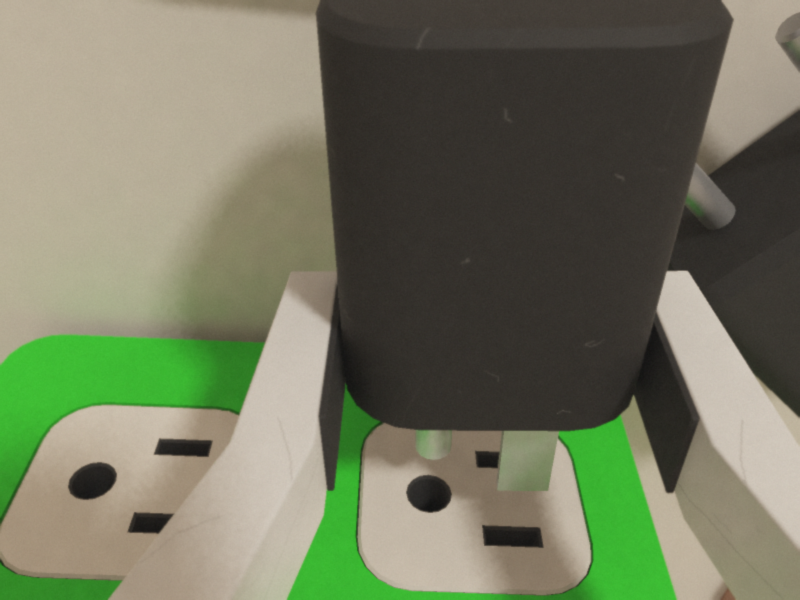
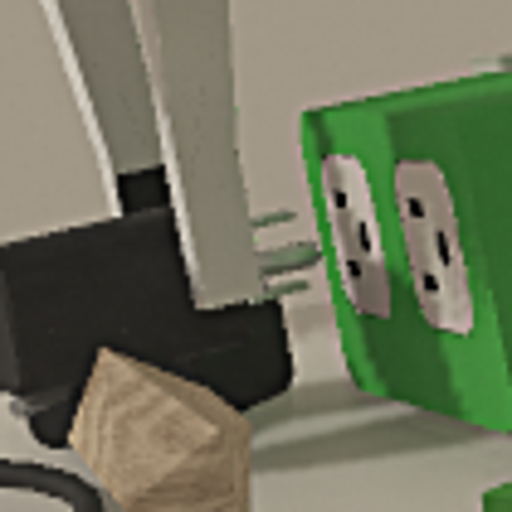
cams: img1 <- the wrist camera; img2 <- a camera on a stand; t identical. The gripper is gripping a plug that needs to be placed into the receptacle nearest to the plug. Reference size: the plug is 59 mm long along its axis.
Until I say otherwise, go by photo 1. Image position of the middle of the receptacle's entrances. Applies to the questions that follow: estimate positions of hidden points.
[470, 495]
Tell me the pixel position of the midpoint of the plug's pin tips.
[477, 448]
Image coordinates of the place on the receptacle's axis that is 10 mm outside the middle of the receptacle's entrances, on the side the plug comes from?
[479, 448]
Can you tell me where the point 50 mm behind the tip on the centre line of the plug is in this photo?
[507, 82]
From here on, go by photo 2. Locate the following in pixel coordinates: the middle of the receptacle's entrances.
[355, 235]
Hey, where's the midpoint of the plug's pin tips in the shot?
[306, 250]
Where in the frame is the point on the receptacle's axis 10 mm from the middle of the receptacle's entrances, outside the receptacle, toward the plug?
[300, 247]
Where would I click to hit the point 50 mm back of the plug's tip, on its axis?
[35, 314]
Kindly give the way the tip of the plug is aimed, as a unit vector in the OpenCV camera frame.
[0.96, -0.22, 0.18]
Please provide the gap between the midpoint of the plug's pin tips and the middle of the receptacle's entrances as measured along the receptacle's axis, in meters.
0.009 m
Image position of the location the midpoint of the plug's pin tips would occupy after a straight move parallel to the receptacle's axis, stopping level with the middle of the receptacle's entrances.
[356, 240]
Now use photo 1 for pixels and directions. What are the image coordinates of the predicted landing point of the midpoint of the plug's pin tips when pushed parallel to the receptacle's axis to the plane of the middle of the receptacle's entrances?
[469, 490]
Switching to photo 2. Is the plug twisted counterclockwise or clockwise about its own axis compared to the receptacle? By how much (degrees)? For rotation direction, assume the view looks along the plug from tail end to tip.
clockwise, 1°
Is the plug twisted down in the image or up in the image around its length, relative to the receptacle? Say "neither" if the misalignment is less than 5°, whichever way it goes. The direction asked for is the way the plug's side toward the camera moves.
neither
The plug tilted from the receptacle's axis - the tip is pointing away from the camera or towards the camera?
away
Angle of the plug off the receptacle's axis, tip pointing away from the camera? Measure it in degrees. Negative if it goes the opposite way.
4
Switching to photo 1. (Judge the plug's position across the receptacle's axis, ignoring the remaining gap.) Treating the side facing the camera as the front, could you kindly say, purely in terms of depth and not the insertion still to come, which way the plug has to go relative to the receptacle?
Toward the front
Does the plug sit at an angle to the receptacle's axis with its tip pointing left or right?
right
